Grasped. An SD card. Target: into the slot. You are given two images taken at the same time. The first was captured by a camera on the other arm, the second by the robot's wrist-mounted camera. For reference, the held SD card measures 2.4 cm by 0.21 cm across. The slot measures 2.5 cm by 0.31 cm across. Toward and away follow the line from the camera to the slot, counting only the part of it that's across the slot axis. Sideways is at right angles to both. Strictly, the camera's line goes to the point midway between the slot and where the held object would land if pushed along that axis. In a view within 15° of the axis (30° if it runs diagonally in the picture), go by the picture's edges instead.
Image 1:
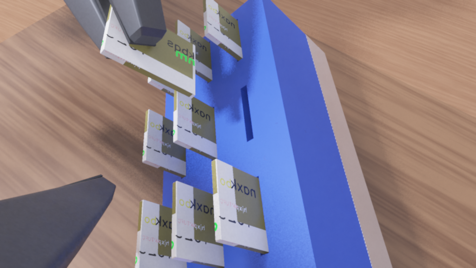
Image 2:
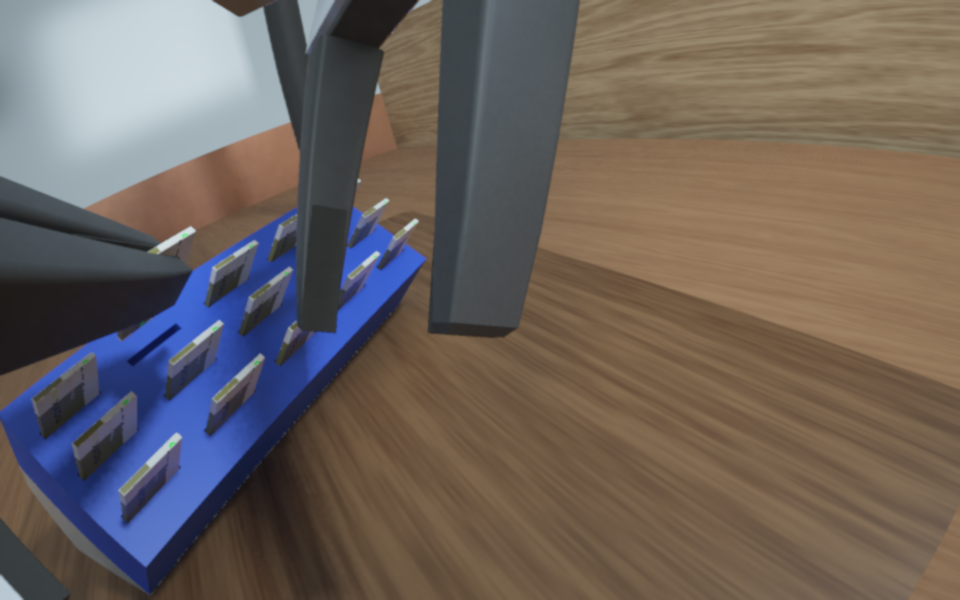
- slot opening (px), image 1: (246, 112)
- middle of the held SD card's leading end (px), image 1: (193, 70)
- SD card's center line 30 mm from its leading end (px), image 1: (113, 26)
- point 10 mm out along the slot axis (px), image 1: (228, 100)
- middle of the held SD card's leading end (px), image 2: (147, 318)
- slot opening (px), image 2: (154, 344)
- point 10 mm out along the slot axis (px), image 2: (156, 325)
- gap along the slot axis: 23.0 mm
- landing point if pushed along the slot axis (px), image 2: (144, 363)
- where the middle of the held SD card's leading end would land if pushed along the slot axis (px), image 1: (237, 99)

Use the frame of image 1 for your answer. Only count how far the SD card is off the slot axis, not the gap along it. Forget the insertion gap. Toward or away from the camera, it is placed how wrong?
Too far away from the camera

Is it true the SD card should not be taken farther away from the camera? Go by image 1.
Yes

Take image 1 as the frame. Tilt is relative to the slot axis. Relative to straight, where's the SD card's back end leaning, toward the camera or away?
It's leaning away from the camera.

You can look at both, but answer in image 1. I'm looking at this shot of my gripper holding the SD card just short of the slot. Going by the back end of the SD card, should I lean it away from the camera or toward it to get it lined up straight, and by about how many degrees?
Toward the camera, 4°

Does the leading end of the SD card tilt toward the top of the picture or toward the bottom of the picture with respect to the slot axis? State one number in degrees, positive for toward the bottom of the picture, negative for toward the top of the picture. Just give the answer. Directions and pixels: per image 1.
-4

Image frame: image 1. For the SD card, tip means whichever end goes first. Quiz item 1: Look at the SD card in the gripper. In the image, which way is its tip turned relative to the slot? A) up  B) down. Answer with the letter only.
A
